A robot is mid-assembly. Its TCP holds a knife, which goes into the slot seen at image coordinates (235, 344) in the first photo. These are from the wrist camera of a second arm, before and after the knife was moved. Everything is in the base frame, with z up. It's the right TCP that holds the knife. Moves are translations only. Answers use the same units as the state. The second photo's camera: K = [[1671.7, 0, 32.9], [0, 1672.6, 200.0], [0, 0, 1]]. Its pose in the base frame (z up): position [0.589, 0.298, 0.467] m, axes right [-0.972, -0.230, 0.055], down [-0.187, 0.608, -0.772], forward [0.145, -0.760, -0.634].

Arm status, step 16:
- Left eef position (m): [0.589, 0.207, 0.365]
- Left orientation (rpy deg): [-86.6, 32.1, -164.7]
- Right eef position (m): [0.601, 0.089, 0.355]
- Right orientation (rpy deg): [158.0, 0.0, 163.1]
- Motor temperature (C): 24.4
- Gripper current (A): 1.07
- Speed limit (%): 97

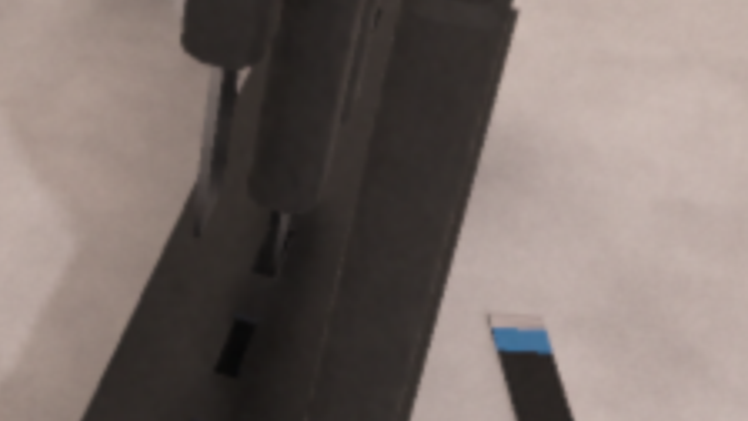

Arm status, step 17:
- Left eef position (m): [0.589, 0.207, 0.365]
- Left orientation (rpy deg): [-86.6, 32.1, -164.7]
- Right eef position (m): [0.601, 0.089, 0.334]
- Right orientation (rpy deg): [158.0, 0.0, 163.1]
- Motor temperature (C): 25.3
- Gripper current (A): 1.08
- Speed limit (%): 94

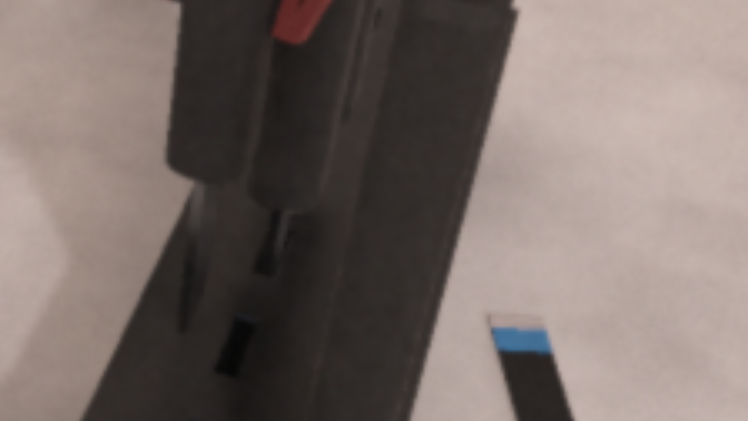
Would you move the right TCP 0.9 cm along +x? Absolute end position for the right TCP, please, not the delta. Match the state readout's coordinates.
[0.610, 0.089, 0.334]
